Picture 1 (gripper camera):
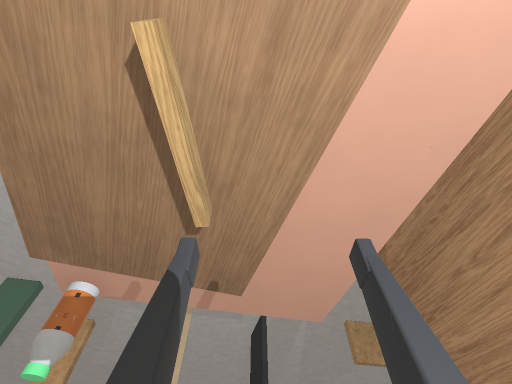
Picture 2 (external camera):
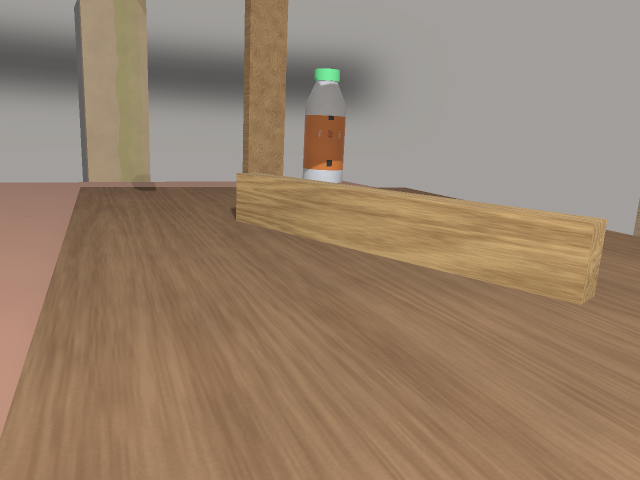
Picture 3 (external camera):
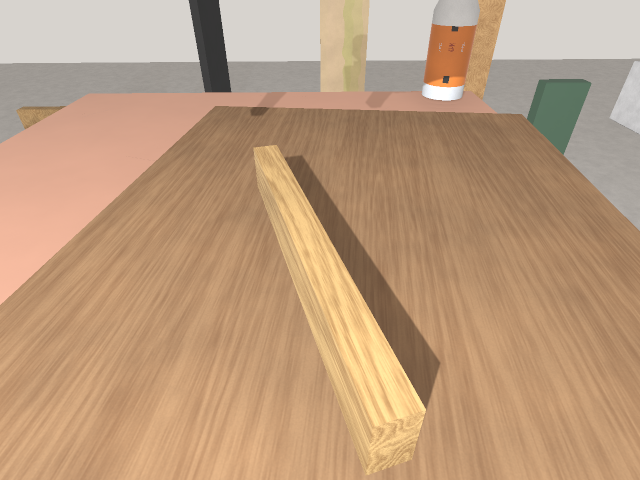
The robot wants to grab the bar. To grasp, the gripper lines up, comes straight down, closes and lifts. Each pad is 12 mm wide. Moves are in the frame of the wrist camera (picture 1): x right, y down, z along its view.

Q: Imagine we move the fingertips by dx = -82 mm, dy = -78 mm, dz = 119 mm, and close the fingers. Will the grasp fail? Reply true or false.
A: false

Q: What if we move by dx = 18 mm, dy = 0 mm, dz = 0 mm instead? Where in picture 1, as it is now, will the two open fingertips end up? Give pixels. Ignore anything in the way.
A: [232, 246] and [385, 248]

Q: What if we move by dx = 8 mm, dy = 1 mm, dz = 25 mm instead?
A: [221, 240] and [350, 241]

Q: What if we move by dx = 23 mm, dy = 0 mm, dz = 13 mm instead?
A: [243, 242] and [383, 242]

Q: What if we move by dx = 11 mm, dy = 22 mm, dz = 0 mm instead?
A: [219, 288] and [372, 289]

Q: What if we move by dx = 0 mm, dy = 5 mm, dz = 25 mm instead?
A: [207, 246] and [336, 247]

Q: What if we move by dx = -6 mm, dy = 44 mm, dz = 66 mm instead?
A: [209, 285] and [311, 285]

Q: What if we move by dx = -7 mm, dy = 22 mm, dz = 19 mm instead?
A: [194, 276] and [327, 277]

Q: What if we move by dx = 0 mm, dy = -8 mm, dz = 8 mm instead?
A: [201, 230] and [345, 231]
